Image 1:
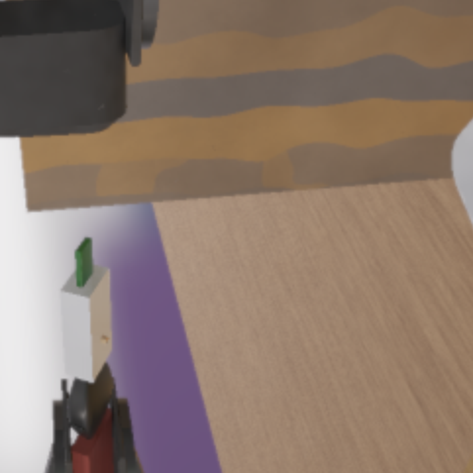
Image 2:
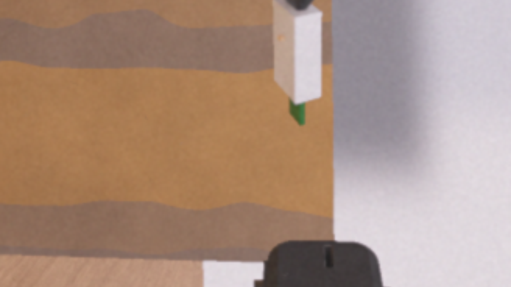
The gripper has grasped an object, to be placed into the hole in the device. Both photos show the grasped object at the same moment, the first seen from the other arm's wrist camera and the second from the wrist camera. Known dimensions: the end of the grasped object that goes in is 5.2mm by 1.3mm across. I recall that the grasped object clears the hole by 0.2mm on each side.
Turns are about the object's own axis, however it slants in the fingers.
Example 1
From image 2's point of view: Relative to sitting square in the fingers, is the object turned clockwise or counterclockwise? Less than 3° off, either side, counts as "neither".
counterclockwise
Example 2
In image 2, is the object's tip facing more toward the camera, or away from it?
away
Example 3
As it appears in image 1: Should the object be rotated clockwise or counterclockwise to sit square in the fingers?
counterclockwise
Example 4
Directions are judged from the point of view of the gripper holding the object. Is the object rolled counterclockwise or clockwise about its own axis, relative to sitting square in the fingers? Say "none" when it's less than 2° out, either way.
counterclockwise
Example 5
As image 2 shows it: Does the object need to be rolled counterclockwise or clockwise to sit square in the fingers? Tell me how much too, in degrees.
clockwise, 26°
